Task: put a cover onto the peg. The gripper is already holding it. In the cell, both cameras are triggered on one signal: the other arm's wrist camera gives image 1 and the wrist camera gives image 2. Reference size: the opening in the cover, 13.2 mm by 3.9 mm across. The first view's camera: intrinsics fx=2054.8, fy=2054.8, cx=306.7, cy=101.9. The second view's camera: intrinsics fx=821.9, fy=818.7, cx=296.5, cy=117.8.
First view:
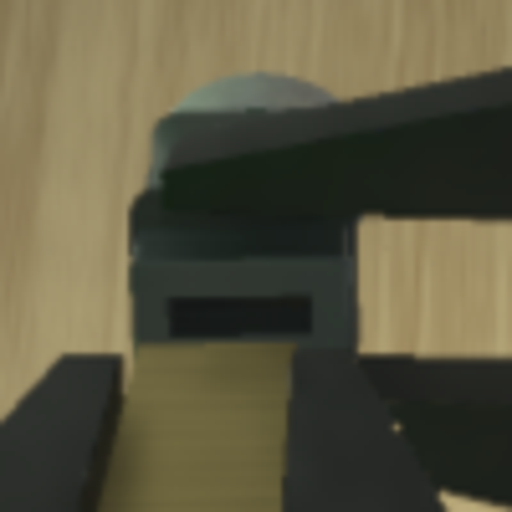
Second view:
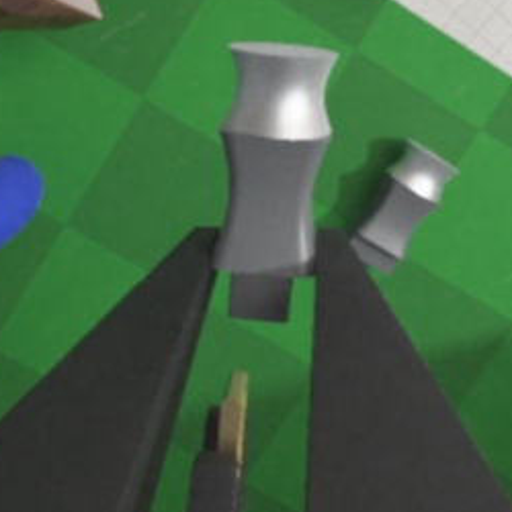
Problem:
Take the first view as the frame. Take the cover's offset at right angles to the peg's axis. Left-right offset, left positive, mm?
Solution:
-1.3 mm

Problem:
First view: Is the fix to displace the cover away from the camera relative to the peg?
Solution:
No

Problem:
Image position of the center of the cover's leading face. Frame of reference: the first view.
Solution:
[240, 316]

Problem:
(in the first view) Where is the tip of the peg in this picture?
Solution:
[218, 360]

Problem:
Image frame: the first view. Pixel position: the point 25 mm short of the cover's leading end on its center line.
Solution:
[252, 222]

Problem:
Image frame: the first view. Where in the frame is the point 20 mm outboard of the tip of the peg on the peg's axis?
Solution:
[231, 270]

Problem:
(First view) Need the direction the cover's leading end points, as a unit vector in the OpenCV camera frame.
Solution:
[-0.02, 0.29, -0.96]

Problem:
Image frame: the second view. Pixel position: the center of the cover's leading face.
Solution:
[261, 299]

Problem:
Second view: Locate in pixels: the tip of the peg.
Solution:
[235, 384]

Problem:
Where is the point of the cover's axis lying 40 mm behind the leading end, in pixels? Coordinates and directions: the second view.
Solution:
[280, 88]

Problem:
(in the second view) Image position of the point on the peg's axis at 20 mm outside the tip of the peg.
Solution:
[243, 285]

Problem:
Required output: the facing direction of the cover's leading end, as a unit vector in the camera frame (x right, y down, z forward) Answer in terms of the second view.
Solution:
[-0.09, 0.98, 0.17]

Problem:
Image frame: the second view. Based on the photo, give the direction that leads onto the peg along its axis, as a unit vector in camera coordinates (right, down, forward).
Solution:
[-0.09, 0.98, 0.17]

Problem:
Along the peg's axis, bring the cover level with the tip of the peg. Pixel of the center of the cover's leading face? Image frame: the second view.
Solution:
[254, 388]

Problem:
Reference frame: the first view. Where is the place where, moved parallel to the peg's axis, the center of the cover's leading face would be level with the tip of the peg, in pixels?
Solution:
[229, 400]

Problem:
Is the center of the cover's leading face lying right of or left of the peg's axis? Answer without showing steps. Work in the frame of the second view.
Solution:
right

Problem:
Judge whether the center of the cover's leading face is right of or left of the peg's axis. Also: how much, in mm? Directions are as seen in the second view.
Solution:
right, 3.5 mm
